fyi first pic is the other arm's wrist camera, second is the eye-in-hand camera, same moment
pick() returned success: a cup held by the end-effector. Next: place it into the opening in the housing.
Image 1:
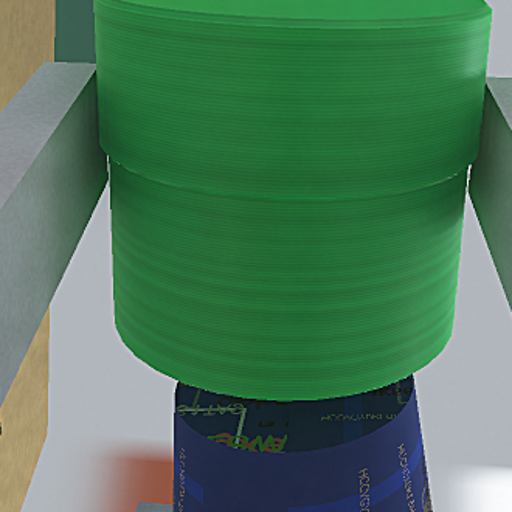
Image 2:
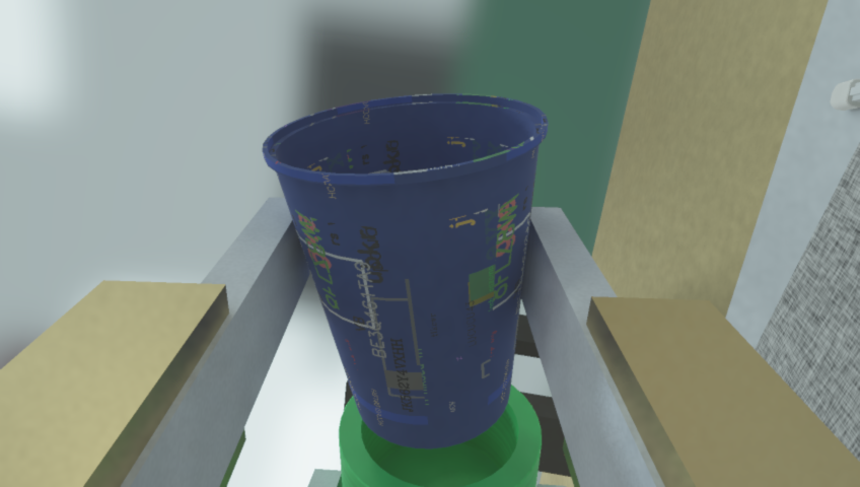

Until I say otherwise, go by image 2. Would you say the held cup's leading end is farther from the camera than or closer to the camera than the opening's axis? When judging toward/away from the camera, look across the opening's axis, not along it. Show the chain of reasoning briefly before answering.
Image 2: tip at (432, 387), opening at (439, 422)
Image 1: tip at (294, 380), opening at (285, 304)
Let g be the gap along the axis, d the offset away from image 2's camera, and s the offset to the right in image 2
s ≈ -2.2 mm
In image 2 it looks 9.9 mm out along the axis: 0.72 g + 0.69 d + 0.01 s = 9.9
In image 1 it looks 14.2 mm out along the axis: 0.89 g - 0.46 d - 0.03 s = 14.2
Solving: g = 15.1 mm, d = -1.4 mm
So: Closer
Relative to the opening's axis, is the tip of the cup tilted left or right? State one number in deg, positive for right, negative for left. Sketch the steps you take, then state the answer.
Tip at (432, 387)
50 mm back along its center line: (416, 238)
If it were straight, that would be at (434, 234)
The difference has a component of 17.8 px left
At about 3.9 px/mm, that's 17.8 / 3.9 = 4.6 mm
Its tail end leans asin(4.6 / 50) = 5° that way, so its tip points right
So: +5
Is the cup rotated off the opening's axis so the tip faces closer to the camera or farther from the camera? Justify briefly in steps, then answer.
If it were straight, the cup would be seen about 50° from end-on
It's seen about 48° from end-on
Its tail end leans 50 - 48 = 2° closer to the camera, so its tip points farther from the camera
So: Farther
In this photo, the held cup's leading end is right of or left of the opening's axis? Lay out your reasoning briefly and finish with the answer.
Tip at (432, 387), opening at (439, 422)
Gap along the axis ≈ 15.2 mm
Pushed straight in, it lands at (432, 426)
Its miss has a component of 7.2 px left
Scale that way ≈ 3.22 px/mm
Offset = 7.2 / 3.22 = 2.2 mm
So: Left
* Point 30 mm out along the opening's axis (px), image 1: (281, 441)
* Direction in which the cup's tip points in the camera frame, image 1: [-0.05, -0.97, -0.24]
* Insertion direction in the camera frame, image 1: [0.04, -0.96, -0.28]
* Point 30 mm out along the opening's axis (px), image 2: (441, 343)
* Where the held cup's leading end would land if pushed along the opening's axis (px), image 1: (296, 309)
